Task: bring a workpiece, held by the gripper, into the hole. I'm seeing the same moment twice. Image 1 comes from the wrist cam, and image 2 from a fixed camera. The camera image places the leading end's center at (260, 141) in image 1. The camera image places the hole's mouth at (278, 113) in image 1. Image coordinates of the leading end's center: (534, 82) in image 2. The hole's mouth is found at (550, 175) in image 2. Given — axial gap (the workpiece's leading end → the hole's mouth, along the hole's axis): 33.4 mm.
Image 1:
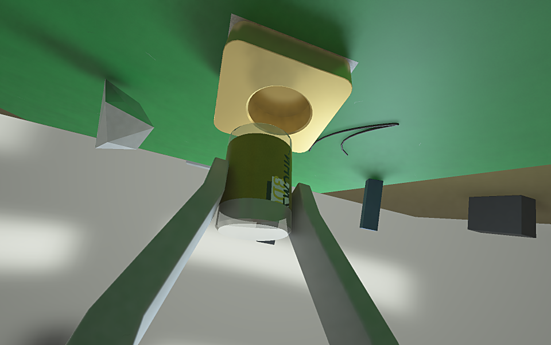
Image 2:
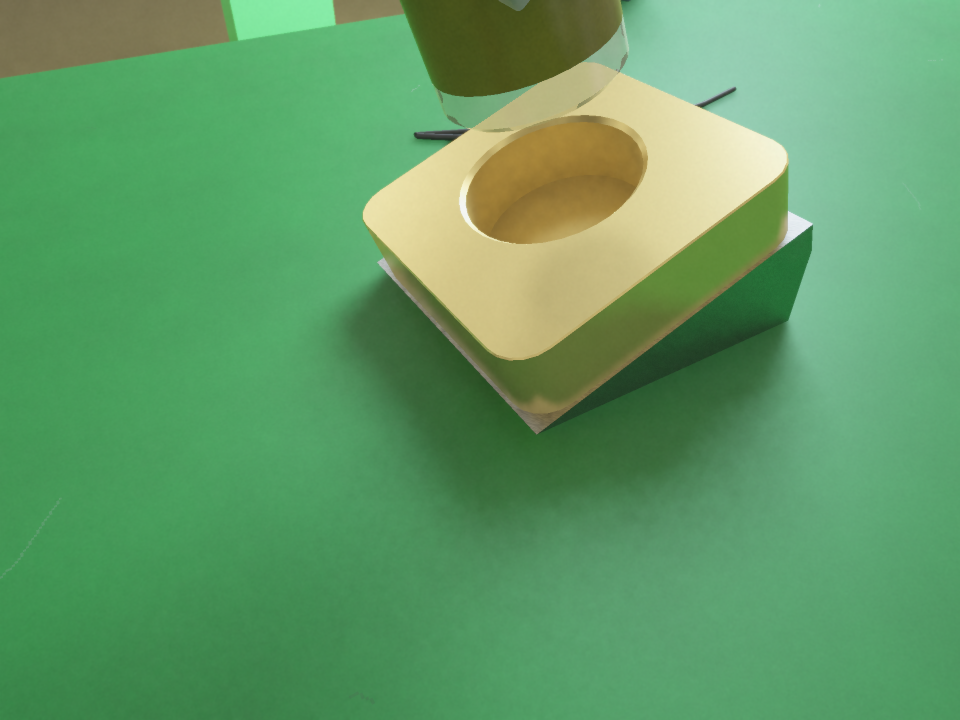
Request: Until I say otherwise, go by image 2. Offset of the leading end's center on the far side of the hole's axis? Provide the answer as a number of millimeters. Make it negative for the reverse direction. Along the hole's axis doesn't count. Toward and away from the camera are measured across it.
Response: -10.6
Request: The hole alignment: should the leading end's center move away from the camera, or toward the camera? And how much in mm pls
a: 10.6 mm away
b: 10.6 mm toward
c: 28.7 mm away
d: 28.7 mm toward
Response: a
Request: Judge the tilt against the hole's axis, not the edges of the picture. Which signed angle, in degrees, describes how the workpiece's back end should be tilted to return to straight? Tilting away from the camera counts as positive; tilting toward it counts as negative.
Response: -5°
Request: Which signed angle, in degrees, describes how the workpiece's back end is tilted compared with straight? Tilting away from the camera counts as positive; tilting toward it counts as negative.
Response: +5°
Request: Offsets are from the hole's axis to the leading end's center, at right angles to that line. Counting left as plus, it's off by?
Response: -2.8 mm
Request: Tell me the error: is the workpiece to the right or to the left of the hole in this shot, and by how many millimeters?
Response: To the right, 2.8 millimeters
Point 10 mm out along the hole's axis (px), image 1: (277, 122)
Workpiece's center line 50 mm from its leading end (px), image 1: (255, 209)
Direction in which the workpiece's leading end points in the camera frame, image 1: [0.04, -0.88, 0.47]
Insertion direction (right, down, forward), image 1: [0.10, -0.84, 0.53]
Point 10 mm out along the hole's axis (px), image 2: (541, 145)
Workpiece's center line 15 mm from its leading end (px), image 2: (516, 17)
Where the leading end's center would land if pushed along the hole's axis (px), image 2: (567, 195)
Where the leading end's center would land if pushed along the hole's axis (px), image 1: (266, 107)
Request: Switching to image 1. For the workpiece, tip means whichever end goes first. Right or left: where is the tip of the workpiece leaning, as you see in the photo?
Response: left
